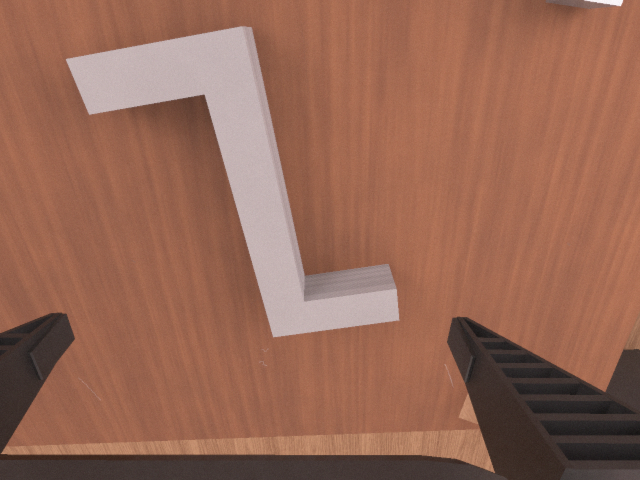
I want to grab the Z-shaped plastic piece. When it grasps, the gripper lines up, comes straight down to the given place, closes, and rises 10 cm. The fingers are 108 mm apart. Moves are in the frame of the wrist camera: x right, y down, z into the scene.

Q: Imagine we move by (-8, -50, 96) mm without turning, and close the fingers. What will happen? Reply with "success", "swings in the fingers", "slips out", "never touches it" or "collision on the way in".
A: success
